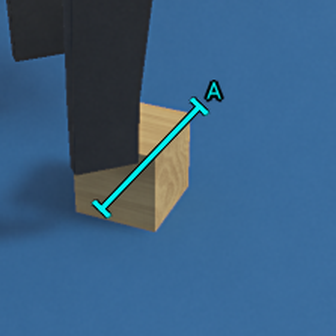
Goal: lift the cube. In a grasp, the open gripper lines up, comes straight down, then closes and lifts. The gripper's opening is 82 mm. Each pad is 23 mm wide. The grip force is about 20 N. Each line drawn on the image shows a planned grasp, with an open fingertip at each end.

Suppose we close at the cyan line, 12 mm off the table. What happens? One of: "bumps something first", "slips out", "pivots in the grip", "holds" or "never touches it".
holds
